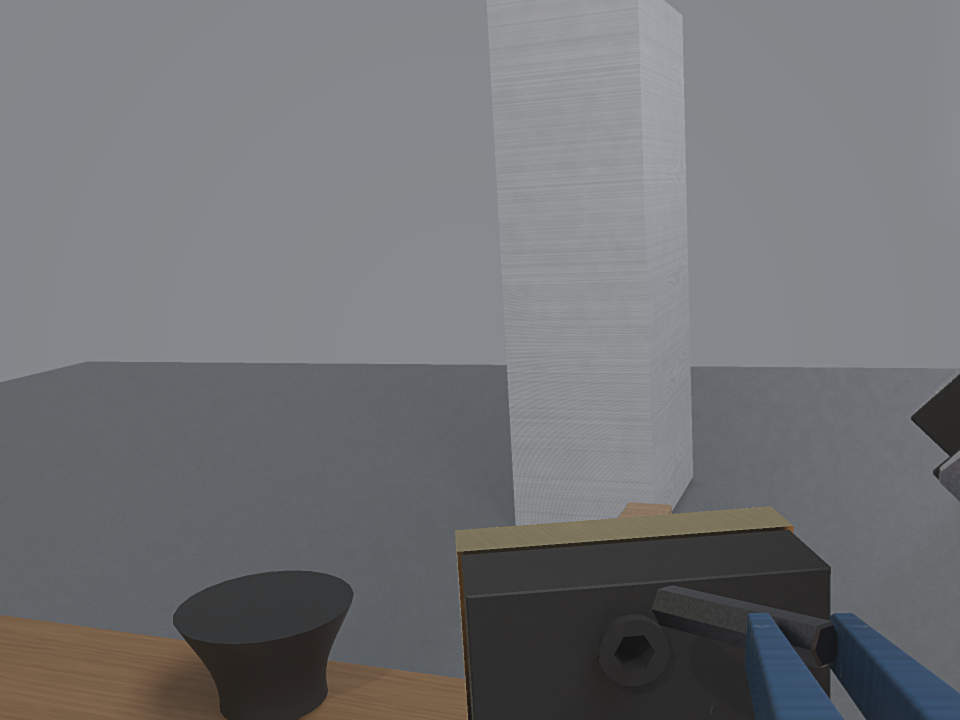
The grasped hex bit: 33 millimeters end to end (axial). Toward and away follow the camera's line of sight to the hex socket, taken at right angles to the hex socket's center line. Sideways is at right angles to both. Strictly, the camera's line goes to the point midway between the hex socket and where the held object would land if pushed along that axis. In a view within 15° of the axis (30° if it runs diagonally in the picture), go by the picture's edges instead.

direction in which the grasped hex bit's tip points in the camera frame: [-0.59, 0.01, 0.81]
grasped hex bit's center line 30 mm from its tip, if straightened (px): (714, 688)

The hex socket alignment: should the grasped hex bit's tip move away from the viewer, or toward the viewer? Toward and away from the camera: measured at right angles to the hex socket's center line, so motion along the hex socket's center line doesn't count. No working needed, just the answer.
away

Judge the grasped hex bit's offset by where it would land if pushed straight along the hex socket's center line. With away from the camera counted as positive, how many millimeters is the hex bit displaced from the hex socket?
-11.0 mm
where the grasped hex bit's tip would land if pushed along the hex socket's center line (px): (651, 582)

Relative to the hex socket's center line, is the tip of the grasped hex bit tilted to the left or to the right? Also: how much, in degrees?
left, 33 degrees

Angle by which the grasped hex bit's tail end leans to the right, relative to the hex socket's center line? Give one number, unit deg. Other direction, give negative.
33
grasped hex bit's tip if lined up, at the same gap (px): (646, 679)

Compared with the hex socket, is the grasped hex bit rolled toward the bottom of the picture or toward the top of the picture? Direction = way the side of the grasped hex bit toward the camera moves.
up

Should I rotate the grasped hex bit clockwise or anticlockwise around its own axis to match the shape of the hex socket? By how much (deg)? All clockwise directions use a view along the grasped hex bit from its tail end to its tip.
anticlockwise, 3 degrees
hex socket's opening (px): (634, 653)
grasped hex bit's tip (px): (664, 604)
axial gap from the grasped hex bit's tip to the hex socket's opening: 10.1 mm
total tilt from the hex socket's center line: 34 degrees
